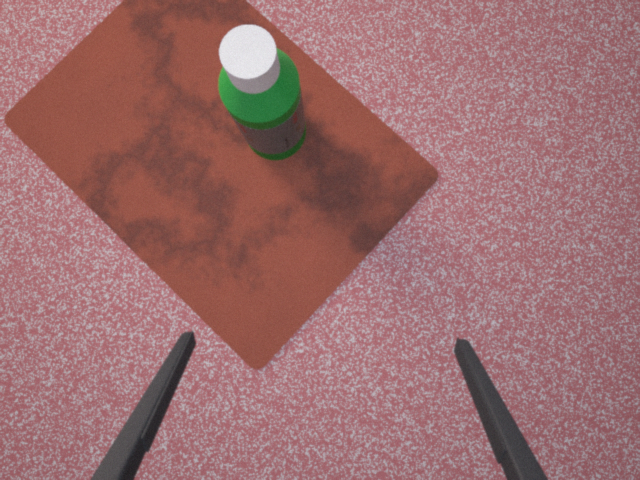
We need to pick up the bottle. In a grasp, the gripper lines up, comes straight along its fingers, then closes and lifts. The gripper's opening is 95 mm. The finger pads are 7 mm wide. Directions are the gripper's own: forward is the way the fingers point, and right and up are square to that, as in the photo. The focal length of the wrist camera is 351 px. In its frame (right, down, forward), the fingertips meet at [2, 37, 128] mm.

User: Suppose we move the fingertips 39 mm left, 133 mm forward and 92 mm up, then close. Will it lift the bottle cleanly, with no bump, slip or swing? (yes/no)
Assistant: yes

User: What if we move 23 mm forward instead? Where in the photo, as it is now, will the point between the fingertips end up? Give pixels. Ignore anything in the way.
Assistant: [325, 301]

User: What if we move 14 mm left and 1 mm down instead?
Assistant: [286, 342]

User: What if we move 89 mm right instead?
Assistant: [570, 347]

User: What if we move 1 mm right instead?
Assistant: [326, 340]
